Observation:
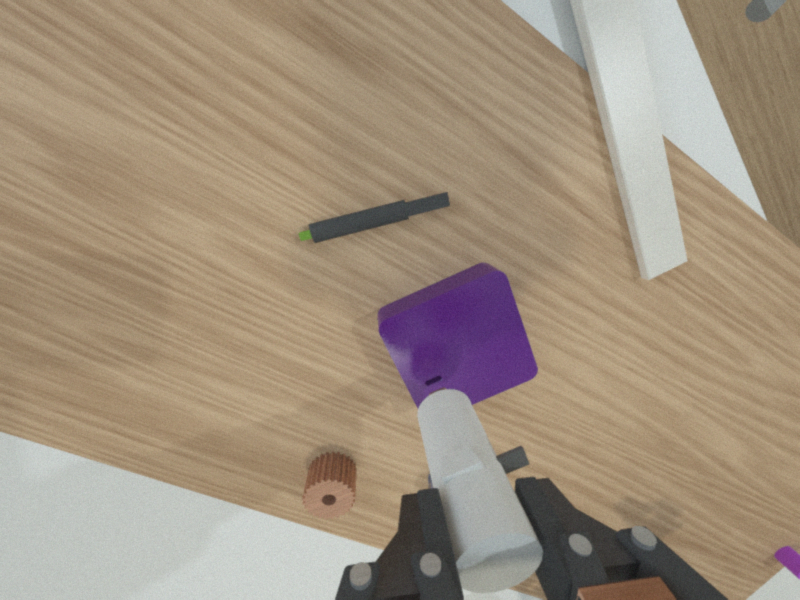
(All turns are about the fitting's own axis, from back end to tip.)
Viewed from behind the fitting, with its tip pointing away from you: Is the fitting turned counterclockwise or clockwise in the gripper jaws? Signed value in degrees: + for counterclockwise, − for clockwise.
+21
